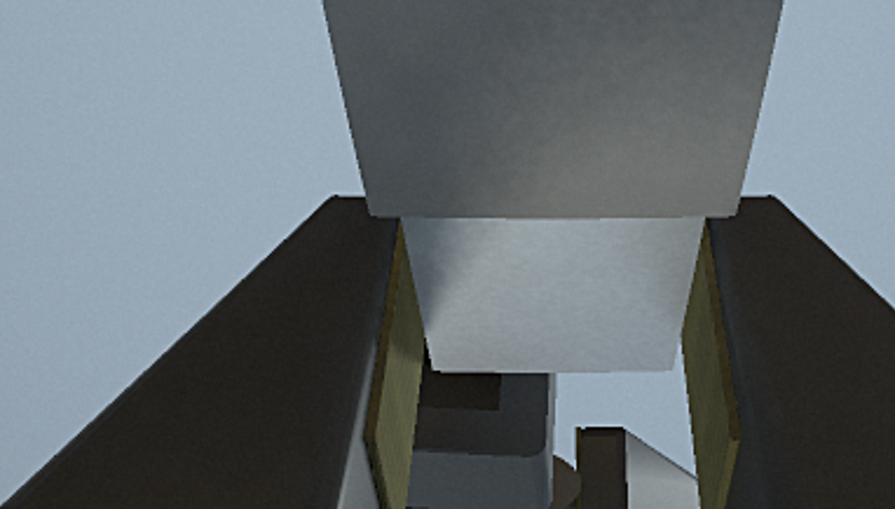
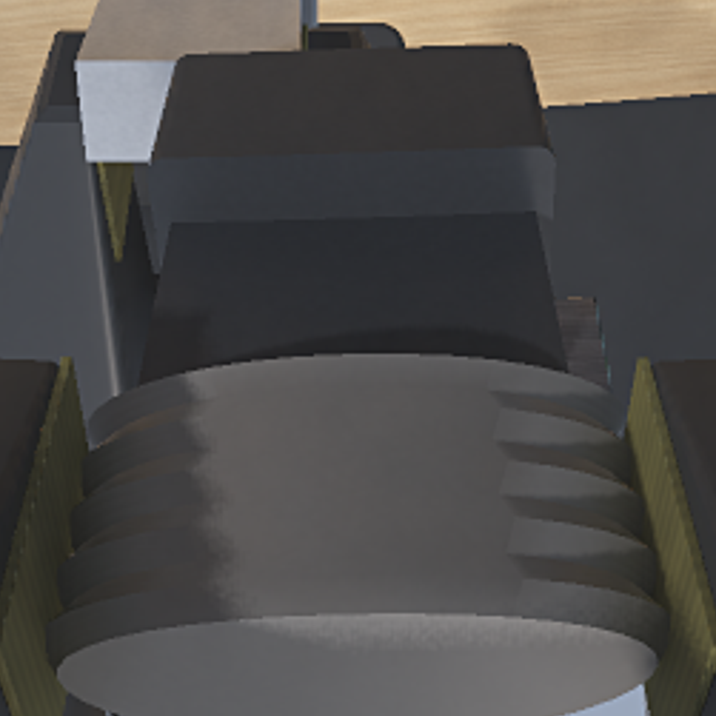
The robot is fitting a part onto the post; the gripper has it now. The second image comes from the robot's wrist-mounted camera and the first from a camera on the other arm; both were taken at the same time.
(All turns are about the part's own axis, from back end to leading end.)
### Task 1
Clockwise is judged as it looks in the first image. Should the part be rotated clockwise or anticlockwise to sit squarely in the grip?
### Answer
anticlockwise

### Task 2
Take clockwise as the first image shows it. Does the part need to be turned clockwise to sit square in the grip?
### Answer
no

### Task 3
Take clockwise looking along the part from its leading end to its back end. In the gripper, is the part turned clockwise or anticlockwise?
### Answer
clockwise
